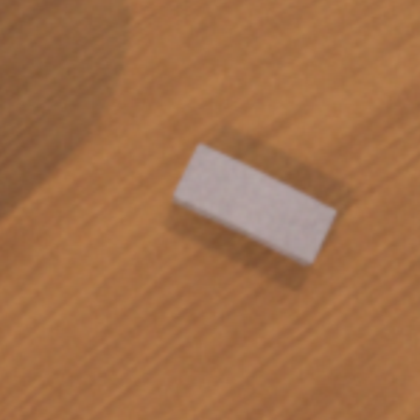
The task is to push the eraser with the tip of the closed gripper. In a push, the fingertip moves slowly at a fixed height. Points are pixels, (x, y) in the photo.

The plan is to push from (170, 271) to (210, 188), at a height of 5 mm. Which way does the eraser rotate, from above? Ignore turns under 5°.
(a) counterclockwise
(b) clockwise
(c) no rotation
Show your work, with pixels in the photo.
In the photo, it goes mostly up.
The center of mass is at (254, 204).
The push's line passes left of the center of mass.
Pushing up, left of the center of mass, turns it clockwise.
Answer: b
